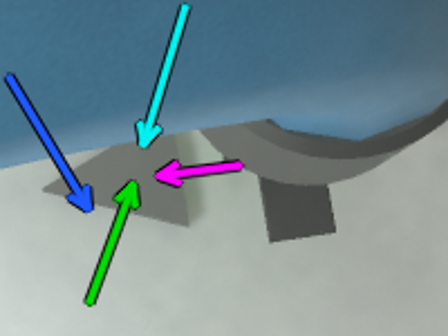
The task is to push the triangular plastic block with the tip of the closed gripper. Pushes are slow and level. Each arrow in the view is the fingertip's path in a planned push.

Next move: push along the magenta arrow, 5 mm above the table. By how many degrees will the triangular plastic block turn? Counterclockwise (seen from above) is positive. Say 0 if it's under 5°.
0
